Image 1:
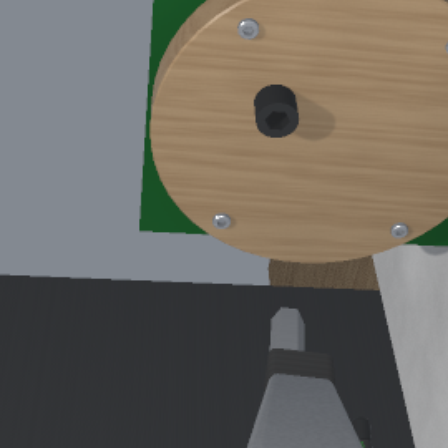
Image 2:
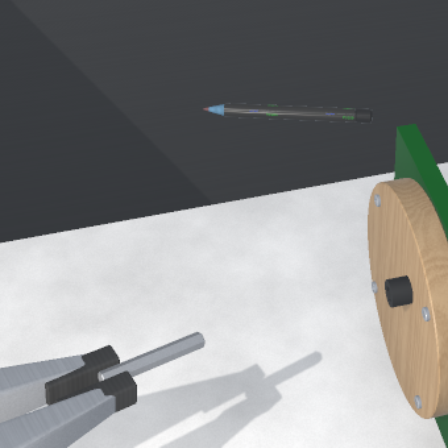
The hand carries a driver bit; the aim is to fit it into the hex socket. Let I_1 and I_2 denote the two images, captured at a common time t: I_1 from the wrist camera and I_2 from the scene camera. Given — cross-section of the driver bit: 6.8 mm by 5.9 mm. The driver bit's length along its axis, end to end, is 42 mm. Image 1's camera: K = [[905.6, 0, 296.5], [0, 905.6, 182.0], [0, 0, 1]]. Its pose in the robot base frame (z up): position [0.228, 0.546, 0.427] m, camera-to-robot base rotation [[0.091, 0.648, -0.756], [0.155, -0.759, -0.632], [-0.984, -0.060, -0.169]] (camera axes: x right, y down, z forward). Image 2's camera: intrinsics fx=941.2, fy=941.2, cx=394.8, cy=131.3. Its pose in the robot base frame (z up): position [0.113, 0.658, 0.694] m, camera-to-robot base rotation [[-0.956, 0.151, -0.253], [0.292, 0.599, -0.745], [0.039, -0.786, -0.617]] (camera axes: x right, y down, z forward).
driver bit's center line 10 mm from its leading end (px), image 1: (287, 343)
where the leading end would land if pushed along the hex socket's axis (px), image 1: (263, 96)
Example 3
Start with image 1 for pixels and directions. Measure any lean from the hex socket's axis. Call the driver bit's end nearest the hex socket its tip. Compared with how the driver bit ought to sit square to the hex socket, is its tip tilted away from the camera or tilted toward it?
Away from the camera
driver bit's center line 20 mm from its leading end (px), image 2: (155, 358)
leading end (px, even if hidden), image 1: (287, 320)
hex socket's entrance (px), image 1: (277, 120)
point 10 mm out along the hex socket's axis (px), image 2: (366, 298)
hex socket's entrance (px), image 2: (388, 293)
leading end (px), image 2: (201, 338)
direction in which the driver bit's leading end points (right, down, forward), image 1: [0.00, -0.32, 0.95]
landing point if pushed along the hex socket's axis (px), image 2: (394, 299)
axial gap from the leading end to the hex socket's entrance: 80.4 mm
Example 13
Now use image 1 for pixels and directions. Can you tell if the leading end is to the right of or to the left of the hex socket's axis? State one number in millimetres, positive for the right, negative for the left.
-3.1
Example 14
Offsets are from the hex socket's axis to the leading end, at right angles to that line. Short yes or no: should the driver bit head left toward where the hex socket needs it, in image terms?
No
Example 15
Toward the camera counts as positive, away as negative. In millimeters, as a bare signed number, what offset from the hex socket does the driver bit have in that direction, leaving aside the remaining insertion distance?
8.9
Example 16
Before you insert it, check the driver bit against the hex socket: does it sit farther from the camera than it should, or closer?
Closer
